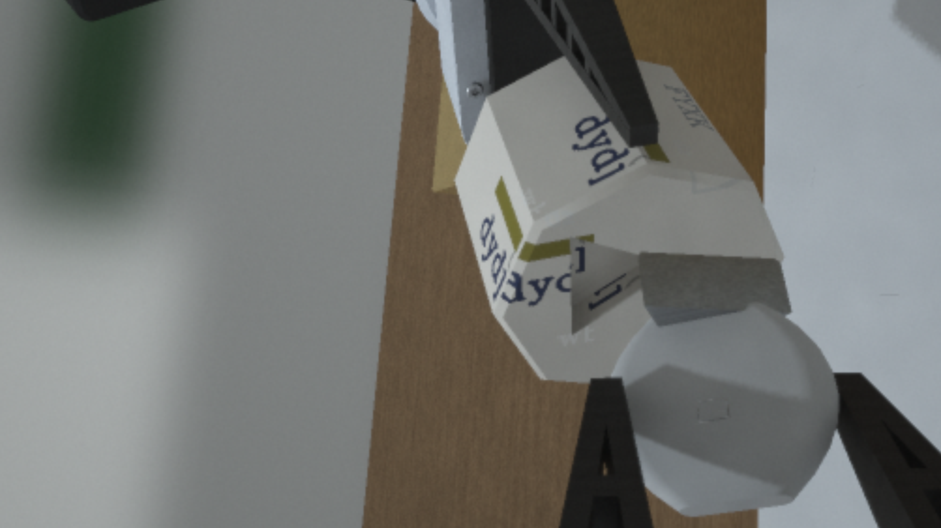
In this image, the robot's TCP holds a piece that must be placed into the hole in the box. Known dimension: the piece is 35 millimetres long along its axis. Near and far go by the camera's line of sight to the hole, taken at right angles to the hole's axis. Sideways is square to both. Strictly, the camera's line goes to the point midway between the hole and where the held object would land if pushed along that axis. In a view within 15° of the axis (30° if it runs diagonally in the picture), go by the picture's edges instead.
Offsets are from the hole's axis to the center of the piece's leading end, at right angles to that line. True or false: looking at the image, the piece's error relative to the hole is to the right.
True

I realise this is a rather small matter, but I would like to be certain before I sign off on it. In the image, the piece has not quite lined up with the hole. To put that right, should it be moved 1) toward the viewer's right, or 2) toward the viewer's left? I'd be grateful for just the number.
2

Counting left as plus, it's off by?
-14 mm

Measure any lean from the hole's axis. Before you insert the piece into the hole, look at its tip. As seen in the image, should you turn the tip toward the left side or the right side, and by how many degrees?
The left side, 17 degrees

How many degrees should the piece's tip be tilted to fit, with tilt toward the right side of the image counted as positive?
-17°

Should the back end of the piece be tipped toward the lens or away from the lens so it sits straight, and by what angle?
Toward the lens, 13°

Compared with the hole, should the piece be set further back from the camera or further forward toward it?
Further back

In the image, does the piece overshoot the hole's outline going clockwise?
No.

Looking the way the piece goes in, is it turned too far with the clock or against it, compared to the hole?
Against it

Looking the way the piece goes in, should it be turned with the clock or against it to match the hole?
With it
